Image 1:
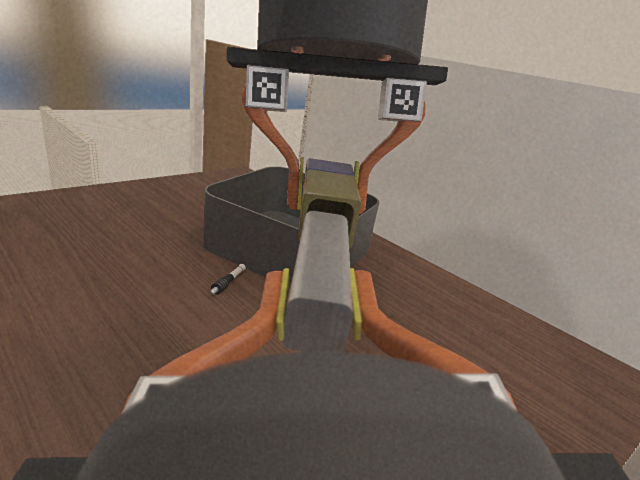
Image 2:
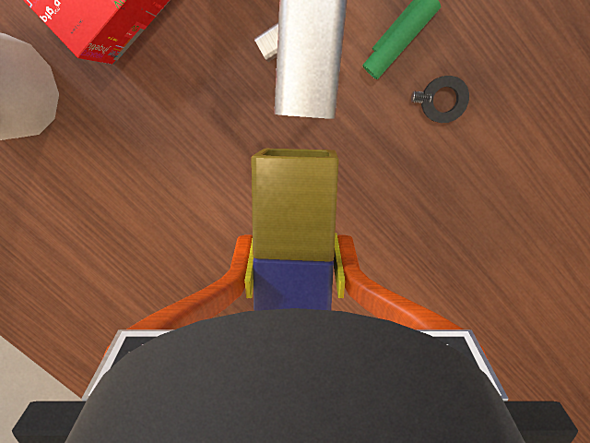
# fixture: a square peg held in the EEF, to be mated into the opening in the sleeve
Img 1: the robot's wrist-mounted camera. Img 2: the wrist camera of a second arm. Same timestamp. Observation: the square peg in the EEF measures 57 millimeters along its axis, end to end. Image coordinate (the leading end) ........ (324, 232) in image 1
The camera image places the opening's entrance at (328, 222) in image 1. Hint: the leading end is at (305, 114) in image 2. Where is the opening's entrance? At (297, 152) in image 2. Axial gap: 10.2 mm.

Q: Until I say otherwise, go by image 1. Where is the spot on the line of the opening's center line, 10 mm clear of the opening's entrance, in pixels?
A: (329, 233)
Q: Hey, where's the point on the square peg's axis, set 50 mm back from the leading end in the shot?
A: (318, 310)
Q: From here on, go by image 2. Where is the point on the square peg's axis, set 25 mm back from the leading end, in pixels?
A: (313, 10)
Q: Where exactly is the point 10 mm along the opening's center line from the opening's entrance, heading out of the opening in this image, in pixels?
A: (297, 115)
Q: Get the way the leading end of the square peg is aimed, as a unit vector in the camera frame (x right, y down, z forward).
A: [-0.07, 0.94, 0.33]
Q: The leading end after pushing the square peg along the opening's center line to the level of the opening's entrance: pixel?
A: (304, 152)
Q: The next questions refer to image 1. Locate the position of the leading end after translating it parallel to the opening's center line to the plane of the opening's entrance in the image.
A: (323, 220)
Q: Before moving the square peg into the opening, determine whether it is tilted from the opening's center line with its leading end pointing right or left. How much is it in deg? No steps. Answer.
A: right, 3 degrees
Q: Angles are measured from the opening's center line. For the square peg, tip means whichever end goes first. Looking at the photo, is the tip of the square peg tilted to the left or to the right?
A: To the right.
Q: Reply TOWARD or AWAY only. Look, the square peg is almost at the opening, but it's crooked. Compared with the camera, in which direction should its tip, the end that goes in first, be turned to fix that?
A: TOWARD
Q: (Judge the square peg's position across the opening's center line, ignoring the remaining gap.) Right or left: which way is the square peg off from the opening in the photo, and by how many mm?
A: Left, 1.9 mm
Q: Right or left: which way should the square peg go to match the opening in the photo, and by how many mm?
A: Right, 1.9 mm
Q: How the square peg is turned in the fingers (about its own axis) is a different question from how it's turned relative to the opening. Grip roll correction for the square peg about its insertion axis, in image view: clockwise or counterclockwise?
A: counterclockwise
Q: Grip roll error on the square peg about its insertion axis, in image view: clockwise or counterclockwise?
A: clockwise
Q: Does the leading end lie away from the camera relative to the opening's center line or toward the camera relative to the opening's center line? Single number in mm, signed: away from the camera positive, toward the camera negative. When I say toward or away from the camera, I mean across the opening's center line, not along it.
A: -0.7
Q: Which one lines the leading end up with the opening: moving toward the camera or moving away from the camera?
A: away
